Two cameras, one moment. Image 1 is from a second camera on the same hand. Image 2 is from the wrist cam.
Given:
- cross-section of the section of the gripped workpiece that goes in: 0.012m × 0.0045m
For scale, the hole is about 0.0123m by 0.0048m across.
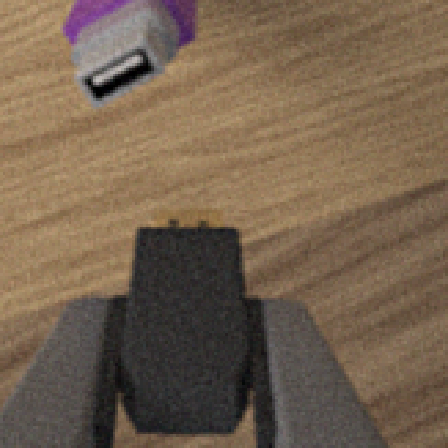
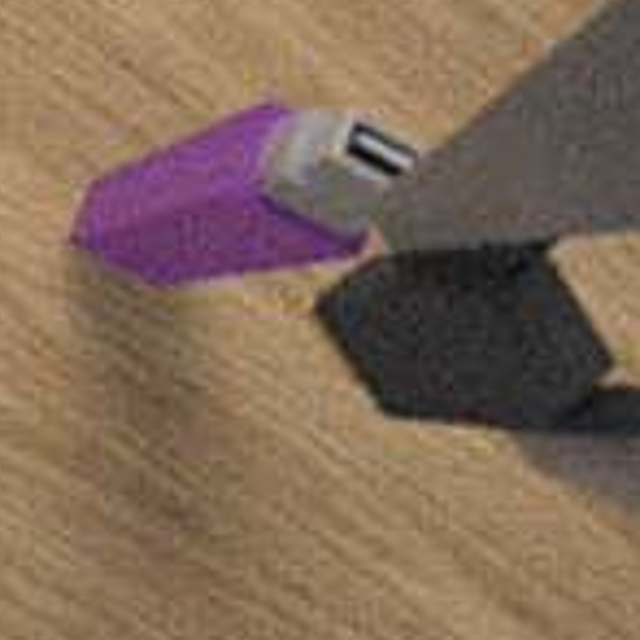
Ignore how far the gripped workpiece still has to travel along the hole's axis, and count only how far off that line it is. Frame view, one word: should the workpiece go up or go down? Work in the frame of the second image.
up
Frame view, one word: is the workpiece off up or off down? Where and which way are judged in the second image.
down
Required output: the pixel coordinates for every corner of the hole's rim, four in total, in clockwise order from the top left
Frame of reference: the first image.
(82, 79), (142, 47), (156, 70), (96, 101)
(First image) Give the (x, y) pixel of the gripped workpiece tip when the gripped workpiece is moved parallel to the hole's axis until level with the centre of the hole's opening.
(188, 194)
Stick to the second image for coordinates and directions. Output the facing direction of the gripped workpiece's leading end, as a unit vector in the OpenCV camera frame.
[-0.41, 0.02, 0.91]
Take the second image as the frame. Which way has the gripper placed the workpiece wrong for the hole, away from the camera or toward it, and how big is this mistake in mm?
Toward the camera, 15.6 mm.
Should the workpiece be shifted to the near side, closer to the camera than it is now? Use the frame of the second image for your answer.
No
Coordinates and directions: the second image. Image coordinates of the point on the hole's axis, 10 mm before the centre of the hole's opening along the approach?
(421, 148)
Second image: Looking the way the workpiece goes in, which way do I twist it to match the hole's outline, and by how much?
Counterclockwise, 30°
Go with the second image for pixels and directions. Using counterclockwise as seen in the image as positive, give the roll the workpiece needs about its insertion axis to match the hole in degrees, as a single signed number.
30
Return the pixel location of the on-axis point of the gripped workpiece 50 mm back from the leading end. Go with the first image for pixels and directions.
(185, 400)
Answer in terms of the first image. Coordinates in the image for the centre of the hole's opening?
(119, 75)
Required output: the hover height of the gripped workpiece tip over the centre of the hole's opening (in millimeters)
10.1 mm
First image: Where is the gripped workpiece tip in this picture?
(188, 219)
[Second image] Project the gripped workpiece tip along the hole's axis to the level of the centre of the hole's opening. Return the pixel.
(308, 339)
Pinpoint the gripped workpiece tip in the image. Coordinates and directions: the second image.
(338, 338)
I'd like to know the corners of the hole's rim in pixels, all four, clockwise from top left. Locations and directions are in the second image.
(356, 120), (433, 162), (420, 194), (343, 153)
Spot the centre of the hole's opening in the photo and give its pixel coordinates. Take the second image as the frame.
(388, 157)
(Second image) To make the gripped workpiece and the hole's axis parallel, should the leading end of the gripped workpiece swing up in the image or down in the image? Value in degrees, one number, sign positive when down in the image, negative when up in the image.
0
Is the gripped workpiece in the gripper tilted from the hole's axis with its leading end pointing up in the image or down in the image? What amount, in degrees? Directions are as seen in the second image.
0°
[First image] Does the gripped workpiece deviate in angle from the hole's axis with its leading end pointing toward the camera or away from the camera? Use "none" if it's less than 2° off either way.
none
